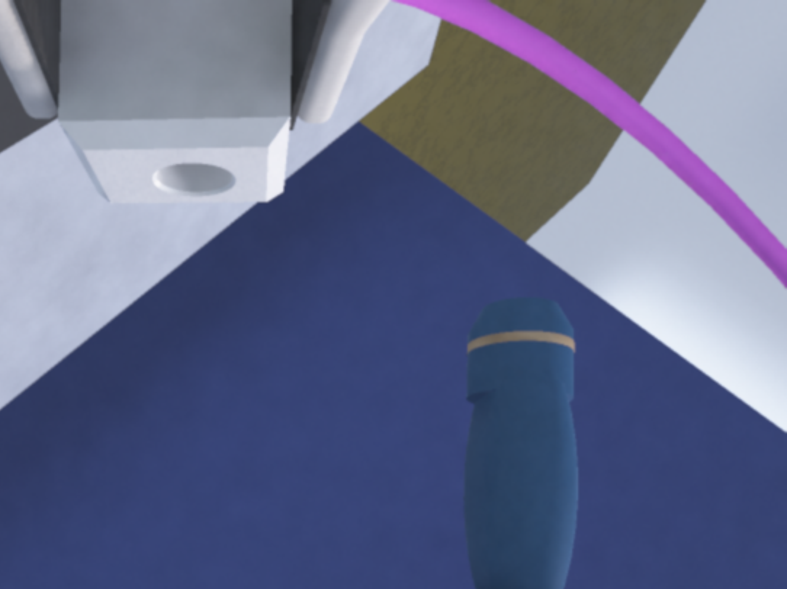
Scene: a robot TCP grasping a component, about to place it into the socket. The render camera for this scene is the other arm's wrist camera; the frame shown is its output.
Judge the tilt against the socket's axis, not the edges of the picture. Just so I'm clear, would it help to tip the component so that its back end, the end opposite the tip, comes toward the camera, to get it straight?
No
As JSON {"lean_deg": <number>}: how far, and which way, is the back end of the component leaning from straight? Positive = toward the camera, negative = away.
{"lean_deg": 6}
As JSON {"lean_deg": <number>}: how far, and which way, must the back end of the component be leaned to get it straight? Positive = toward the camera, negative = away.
{"lean_deg": -6}
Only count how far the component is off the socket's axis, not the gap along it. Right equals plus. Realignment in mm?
-32 mm
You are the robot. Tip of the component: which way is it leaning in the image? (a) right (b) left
a
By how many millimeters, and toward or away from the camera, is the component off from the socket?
13 mm toward the camera.
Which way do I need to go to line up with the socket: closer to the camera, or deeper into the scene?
Deeper into the scene.
